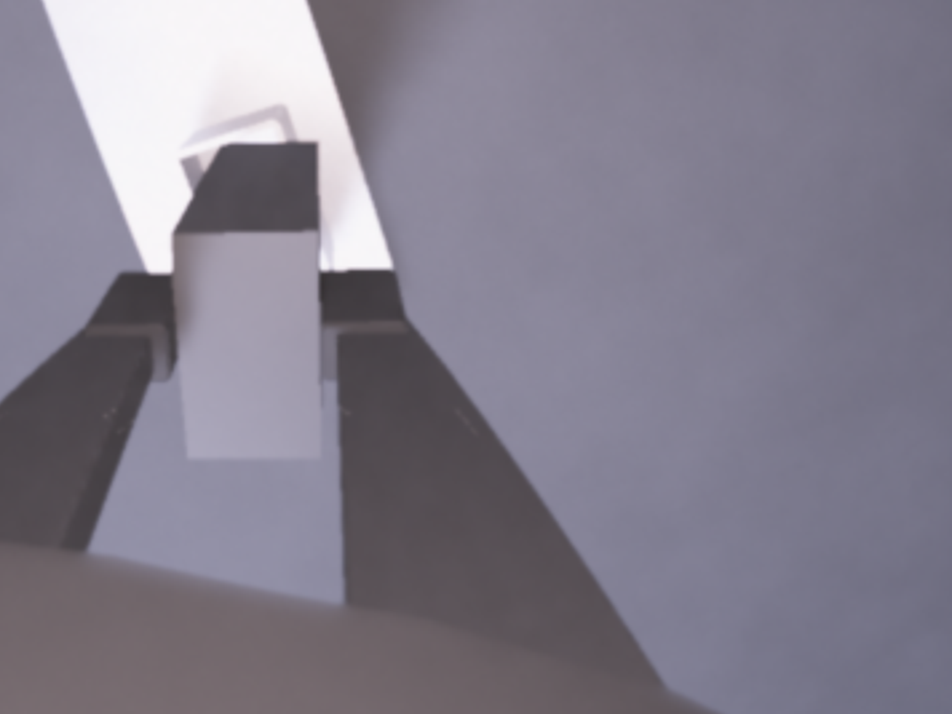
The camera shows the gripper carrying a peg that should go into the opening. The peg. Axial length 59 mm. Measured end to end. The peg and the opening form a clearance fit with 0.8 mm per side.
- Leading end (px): x=272, y=223
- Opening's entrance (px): x=252, y=221
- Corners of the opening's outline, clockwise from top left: x=177, y=158, x=272, y=127, x=326, y=282, x=234, y=309
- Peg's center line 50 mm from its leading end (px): x=253, y=326
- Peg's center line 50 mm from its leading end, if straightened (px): x=241, y=330
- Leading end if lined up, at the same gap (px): x=249, y=231
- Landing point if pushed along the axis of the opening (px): x=275, y=213

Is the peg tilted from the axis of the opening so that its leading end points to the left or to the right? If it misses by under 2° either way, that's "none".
none

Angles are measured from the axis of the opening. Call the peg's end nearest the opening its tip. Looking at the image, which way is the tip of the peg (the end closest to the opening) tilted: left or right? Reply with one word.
left

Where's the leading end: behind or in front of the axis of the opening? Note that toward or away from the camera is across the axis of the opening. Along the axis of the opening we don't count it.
In front

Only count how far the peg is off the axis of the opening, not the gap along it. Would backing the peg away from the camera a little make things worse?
No

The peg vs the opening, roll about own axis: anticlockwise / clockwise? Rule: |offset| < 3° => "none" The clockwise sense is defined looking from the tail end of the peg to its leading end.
Clockwise

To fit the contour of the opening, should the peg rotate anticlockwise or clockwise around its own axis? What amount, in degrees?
Anticlockwise, 17°

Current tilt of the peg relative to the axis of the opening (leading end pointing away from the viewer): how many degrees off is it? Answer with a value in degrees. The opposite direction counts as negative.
1
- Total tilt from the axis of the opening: 2°
